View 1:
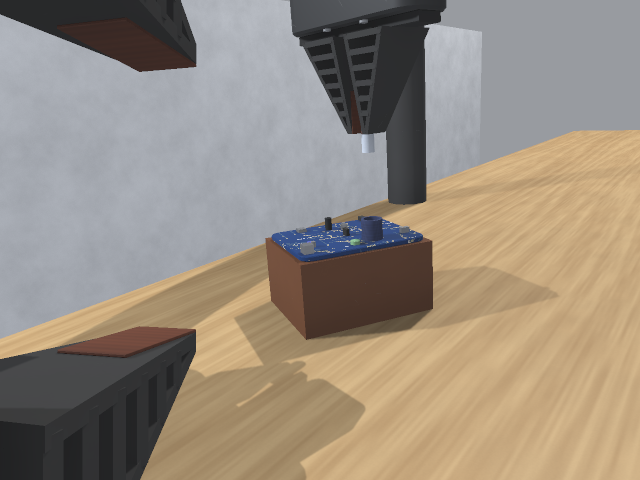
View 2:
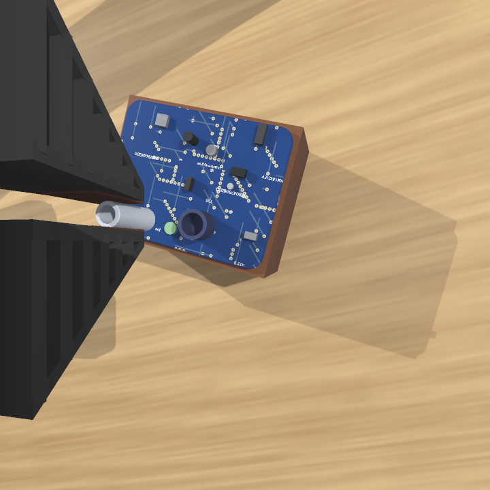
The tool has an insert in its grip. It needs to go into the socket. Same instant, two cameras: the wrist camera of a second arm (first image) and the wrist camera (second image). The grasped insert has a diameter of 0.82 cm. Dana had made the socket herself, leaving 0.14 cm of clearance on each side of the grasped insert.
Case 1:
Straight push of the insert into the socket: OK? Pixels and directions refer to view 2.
Yes. It's lined up and straight, so push it straight in.
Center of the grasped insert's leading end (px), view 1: (368, 152)
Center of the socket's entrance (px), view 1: (371, 218)
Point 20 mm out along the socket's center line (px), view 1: (370, 189)
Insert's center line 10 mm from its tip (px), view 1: (367, 136)
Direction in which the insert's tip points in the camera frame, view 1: [0.07, 0.96, 0.27]
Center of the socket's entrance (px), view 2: (192, 224)
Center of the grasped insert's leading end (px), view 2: (144, 219)
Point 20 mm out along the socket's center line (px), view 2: (174, 221)
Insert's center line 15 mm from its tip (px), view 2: (121, 216)
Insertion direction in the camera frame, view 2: [0.24, -0.01, 0.97]
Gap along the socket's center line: 44.4 mm
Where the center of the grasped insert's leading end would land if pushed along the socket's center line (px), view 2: (190, 225)
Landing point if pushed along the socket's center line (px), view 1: (371, 218)
